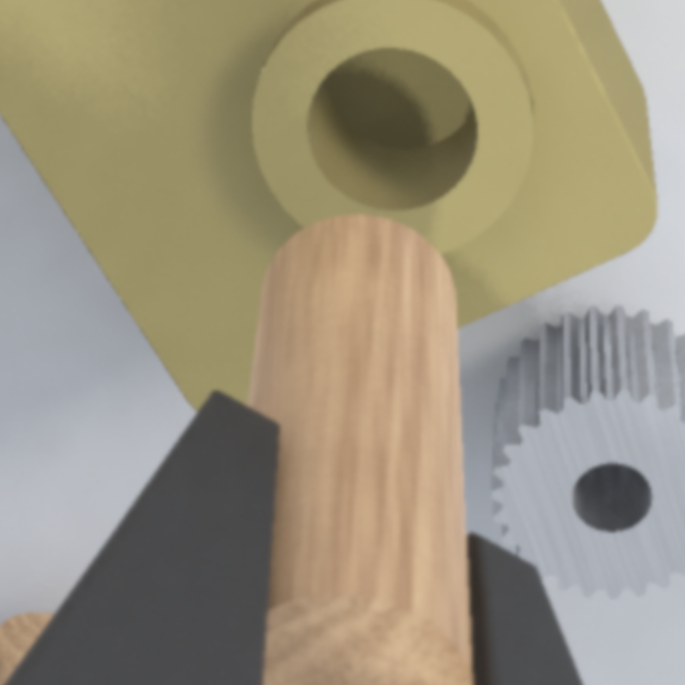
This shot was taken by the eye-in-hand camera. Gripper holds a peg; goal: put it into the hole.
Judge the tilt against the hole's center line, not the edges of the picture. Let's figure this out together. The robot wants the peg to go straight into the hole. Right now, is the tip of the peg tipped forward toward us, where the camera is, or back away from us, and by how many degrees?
Forward toward us, 2 degrees.
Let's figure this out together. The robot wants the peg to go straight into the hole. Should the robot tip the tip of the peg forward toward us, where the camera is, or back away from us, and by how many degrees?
Back away from us, 2 degrees.
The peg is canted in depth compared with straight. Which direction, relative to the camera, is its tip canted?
Toward the camera
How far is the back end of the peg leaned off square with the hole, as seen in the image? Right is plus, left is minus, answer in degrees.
4°
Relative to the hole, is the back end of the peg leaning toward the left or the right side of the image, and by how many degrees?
Toward the right side, 4 degrees
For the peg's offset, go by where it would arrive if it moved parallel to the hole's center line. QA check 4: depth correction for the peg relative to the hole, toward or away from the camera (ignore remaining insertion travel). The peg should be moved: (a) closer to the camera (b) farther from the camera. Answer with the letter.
a
